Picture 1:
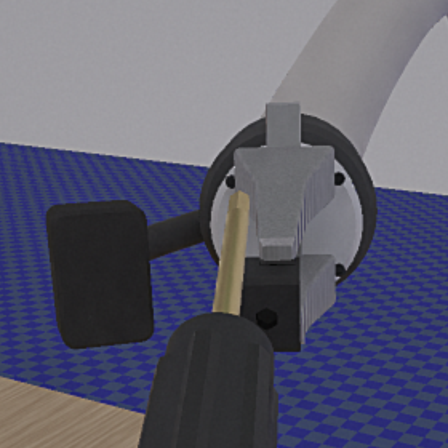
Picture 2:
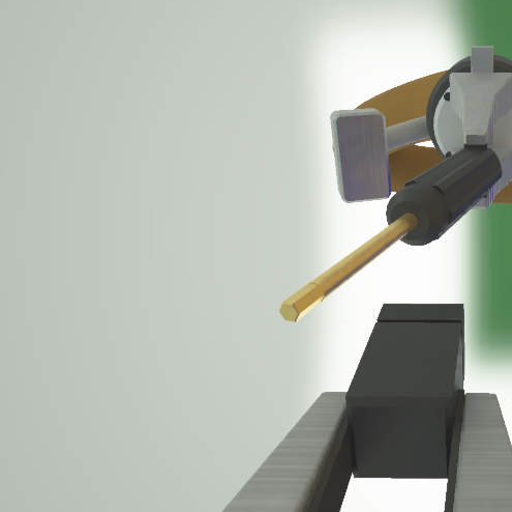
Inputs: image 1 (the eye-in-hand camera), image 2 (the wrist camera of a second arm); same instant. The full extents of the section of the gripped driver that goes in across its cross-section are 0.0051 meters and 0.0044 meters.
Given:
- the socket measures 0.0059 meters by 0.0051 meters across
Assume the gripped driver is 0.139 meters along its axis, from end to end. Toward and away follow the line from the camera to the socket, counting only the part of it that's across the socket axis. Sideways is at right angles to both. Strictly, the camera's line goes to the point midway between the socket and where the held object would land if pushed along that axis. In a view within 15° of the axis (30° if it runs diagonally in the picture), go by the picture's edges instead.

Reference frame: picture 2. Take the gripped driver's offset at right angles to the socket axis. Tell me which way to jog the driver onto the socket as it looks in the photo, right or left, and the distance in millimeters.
Right, 28.1 millimeters
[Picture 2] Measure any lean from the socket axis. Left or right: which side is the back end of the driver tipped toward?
Right
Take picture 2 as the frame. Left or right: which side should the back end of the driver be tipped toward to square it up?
Left
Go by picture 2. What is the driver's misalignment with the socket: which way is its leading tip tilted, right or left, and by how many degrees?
Left, 13.8 degrees
